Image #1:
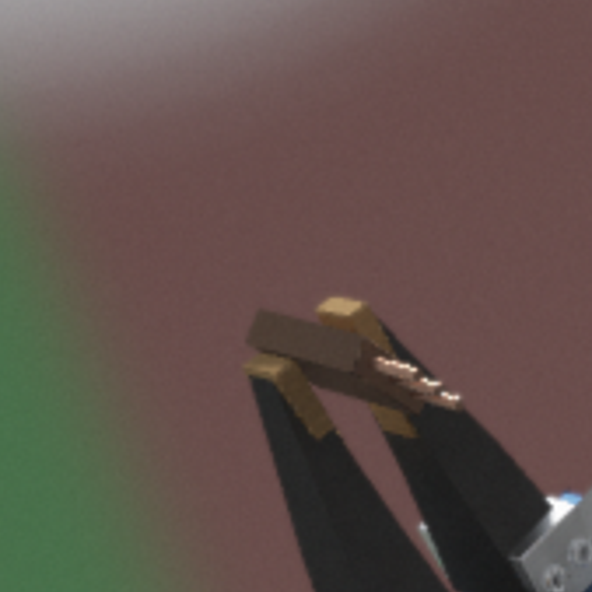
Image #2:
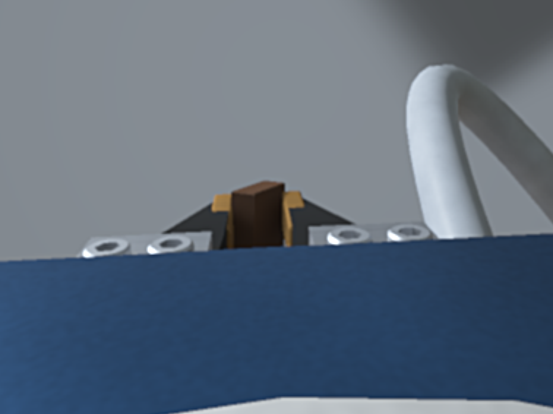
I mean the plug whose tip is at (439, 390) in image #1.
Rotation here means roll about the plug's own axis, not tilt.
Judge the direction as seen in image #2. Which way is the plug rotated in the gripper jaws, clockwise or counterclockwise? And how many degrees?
29° clockwise
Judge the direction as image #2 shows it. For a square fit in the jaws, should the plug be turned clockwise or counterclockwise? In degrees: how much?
29° counterclockwise
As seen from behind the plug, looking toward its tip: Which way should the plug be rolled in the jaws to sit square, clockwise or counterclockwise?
Counterclockwise
